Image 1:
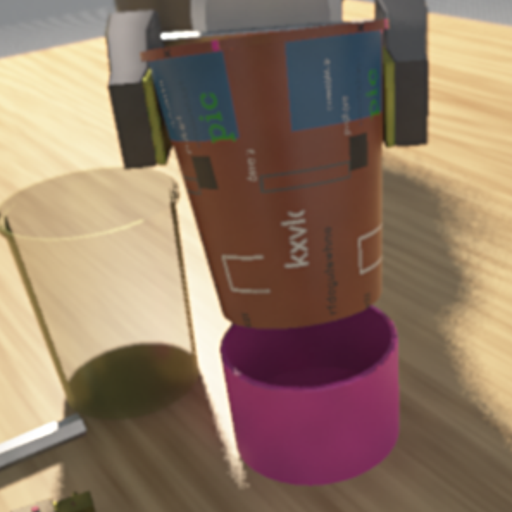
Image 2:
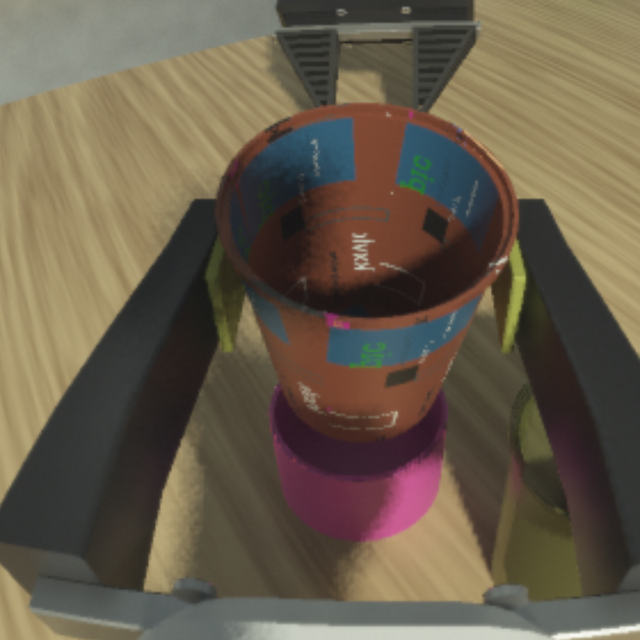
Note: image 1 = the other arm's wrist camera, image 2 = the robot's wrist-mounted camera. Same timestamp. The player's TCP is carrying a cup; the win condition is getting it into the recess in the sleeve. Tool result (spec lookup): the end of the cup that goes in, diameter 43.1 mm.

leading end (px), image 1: [301, 300]
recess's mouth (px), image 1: [307, 337]
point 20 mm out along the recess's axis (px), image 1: [301, 274]
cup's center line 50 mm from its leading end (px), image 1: [274, 105]
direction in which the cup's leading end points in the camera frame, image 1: [0.12, 0.92, 0.37]
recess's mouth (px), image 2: [358, 407]
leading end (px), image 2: [360, 369]
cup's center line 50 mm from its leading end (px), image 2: [365, 249]
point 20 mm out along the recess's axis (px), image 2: [356, 357]
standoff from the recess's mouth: 13.3 mm
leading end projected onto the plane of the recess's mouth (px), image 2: [361, 401]
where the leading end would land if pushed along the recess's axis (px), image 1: [305, 341]
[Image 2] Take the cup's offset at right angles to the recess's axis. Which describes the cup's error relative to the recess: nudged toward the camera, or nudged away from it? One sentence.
It's nudged away from the camera.
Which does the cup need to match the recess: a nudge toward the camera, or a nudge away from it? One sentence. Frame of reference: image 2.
It needs a nudge toward the camera.
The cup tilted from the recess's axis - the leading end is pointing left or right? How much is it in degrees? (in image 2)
left, 2°
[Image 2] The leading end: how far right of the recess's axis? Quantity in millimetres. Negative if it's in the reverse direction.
0.9
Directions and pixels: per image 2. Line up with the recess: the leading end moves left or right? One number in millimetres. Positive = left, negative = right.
0.9
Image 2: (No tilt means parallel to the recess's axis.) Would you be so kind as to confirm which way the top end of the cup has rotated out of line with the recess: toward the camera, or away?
Toward
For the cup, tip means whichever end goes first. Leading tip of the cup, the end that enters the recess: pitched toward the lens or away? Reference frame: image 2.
Away
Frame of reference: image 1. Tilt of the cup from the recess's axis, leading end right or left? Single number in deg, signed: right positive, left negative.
2
